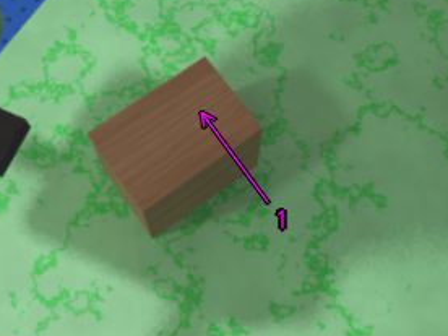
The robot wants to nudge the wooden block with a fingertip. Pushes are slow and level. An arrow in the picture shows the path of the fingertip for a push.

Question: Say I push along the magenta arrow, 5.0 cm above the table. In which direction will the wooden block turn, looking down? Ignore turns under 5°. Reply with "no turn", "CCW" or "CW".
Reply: CCW
